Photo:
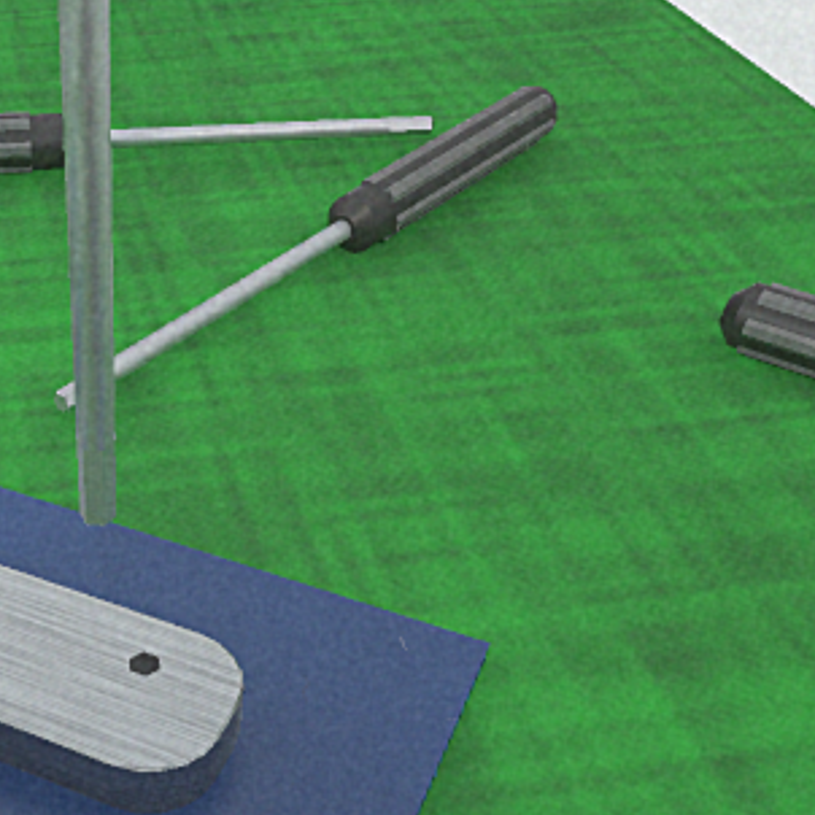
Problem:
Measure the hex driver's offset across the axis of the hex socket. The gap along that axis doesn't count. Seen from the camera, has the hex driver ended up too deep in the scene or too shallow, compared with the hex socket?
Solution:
Too shallow
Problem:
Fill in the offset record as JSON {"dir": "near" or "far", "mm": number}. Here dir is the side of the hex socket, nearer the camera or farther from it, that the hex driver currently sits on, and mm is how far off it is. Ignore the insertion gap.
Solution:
{"dir": "near", "mm": 6.5}
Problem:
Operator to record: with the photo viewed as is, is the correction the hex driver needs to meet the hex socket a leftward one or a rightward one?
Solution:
Rightward
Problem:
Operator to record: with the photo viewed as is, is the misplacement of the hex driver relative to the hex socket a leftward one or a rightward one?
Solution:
Leftward
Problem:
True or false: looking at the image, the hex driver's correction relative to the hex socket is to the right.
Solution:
True
